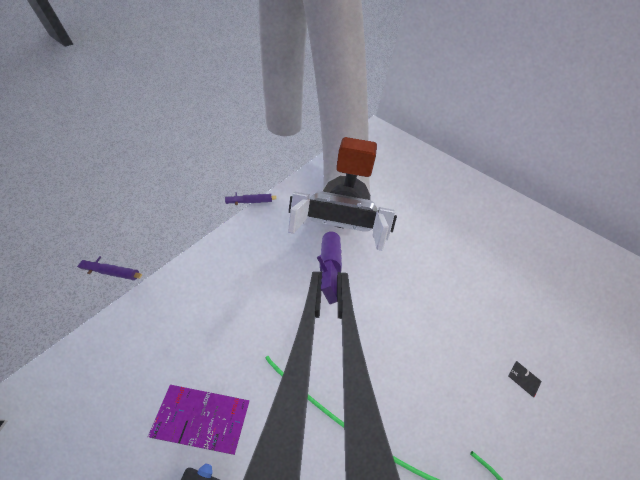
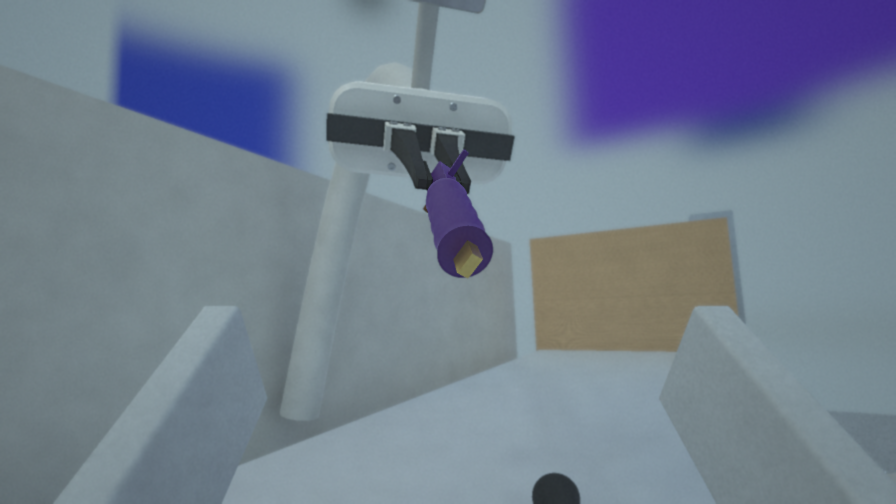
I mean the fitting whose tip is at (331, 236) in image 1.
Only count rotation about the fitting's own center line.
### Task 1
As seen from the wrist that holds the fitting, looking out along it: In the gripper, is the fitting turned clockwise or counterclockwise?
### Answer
counterclockwise
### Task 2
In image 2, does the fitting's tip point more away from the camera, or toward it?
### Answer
toward
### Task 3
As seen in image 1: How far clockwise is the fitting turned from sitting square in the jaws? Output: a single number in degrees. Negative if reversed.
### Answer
-27
